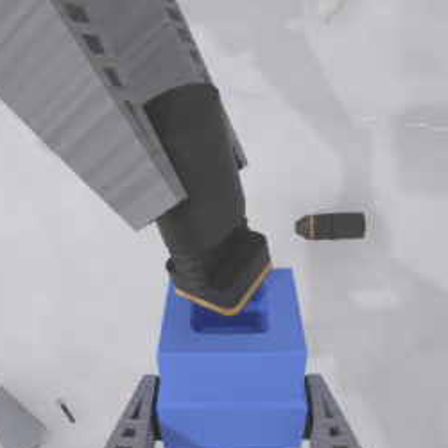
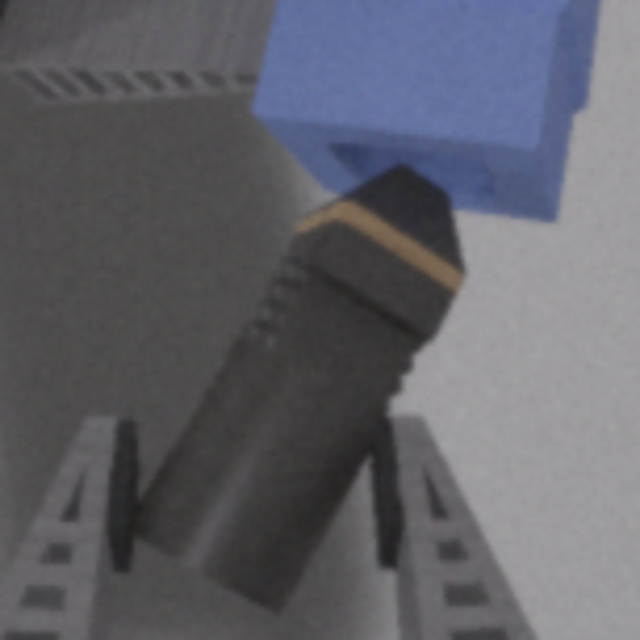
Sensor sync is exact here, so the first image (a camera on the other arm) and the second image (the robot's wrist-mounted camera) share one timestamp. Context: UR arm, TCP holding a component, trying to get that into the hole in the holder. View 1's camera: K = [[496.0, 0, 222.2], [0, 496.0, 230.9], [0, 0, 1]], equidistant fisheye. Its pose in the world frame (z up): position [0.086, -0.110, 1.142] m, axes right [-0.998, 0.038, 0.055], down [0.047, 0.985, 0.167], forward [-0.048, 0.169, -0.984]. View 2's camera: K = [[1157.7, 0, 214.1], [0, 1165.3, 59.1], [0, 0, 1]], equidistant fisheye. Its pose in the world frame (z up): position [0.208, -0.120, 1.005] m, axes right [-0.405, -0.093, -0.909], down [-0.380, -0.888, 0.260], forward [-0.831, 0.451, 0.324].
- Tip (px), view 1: [231, 302]
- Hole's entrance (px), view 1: [231, 306]
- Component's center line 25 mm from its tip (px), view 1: [207, 225]
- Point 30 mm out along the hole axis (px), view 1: [230, 192]
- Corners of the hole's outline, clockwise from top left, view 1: [196, 284], [266, 284], [270, 330], [192, 331]
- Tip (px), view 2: [414, 184]
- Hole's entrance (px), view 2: [416, 173]
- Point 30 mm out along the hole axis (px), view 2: [363, 421]
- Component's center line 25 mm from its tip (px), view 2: [318, 367]
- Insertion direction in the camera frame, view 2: [0.24, -0.92, 0.31]
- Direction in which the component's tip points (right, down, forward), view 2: [0.49, -0.79, 0.37]
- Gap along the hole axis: 1.3 mm
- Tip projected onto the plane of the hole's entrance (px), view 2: [417, 174]
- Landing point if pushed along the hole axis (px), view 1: [231, 306]
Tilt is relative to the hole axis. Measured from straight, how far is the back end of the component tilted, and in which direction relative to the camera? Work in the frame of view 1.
12.8°, toward the camera
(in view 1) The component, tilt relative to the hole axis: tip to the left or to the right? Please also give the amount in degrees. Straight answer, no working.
11.1 degrees right
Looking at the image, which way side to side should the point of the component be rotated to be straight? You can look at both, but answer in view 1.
Left
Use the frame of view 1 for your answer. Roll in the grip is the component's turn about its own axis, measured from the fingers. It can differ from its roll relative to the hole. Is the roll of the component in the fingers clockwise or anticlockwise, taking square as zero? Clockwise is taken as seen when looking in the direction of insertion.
Clockwise
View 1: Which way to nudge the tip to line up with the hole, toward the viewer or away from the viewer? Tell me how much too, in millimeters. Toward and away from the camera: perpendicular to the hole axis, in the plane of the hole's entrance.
0.1 mm toward
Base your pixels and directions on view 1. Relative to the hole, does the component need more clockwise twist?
No.
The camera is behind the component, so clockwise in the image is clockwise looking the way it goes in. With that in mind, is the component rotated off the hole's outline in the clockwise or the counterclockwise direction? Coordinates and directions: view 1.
It's rotated off in the clockwise direction.
